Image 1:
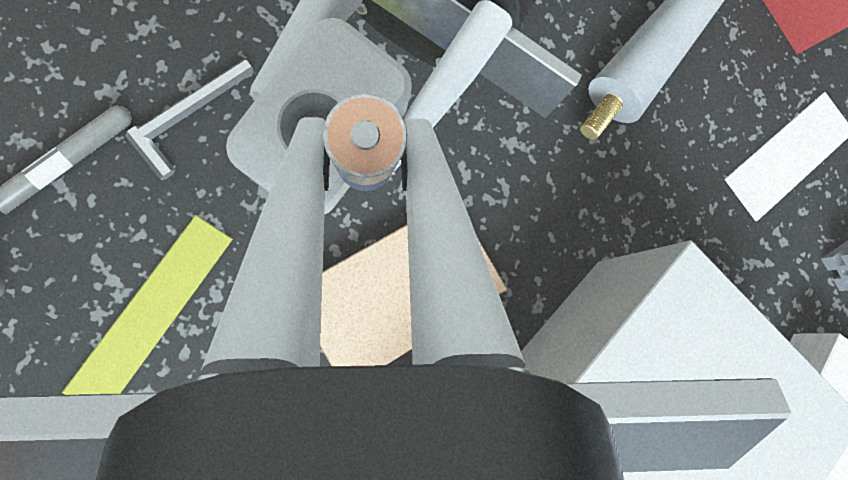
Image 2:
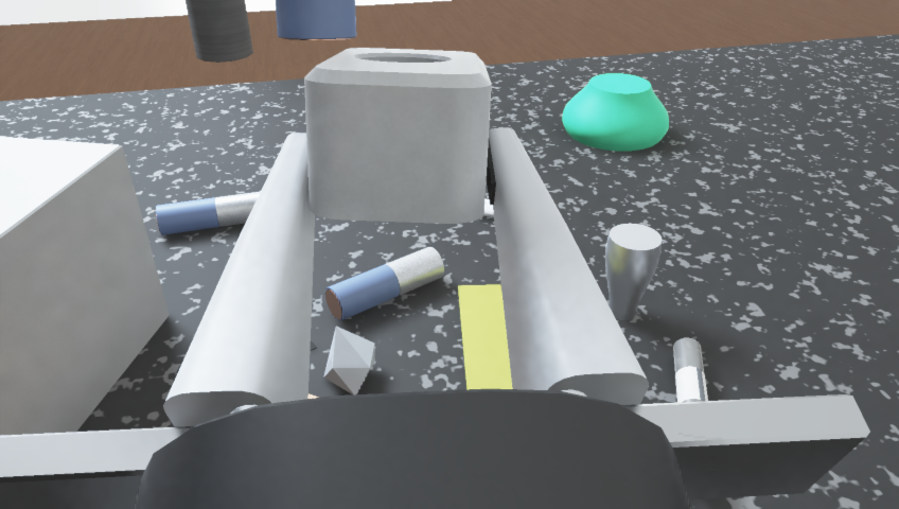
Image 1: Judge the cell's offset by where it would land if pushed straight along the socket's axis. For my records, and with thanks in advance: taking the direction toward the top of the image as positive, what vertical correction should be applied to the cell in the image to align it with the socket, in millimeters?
+9 mm
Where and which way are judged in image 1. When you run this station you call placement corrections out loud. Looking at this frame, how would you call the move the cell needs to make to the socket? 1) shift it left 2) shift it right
1
